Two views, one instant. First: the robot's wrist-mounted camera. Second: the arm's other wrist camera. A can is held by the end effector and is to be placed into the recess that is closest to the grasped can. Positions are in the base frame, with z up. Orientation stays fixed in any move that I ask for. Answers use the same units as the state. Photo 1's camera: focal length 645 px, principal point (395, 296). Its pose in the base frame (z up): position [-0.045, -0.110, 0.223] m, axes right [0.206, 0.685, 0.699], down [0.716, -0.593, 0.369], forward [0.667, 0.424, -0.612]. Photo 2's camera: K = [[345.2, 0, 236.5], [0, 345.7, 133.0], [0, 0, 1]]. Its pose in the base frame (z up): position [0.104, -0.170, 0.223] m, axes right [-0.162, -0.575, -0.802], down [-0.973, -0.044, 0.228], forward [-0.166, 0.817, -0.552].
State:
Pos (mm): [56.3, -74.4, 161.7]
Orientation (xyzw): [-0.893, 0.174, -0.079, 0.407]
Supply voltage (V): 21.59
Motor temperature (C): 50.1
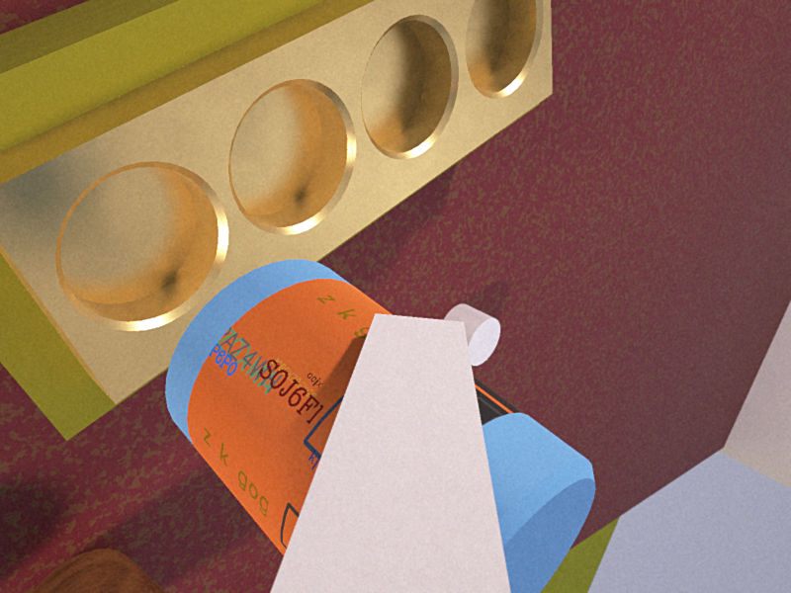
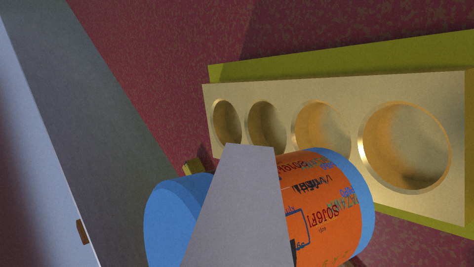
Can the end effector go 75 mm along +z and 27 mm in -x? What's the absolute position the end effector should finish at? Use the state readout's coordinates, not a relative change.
[29.3, -74.4, 236.7]
